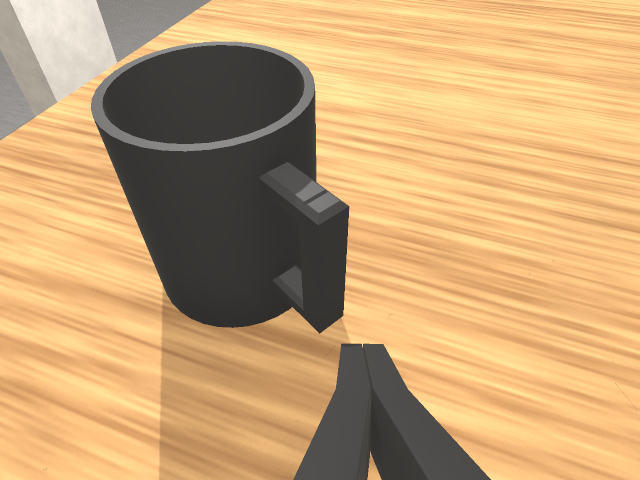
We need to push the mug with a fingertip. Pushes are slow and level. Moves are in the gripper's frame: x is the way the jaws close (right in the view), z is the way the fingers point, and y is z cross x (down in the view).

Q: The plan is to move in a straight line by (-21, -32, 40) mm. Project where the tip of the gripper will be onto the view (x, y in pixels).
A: (296, 238)

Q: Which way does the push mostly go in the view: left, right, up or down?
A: up

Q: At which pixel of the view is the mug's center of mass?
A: (237, 208)

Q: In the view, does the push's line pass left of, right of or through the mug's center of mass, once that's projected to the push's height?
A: Right of it

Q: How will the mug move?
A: It slides, and turns counterclockwise by about 10° (seen from above).

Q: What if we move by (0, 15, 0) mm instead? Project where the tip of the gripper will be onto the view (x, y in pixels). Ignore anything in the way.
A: (361, 420)

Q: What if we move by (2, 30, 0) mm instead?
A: (368, 470)

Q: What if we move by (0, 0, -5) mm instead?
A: (363, 378)

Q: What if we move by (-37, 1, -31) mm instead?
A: (198, 435)

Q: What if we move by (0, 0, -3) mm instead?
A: (362, 374)

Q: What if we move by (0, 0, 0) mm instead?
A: (361, 370)
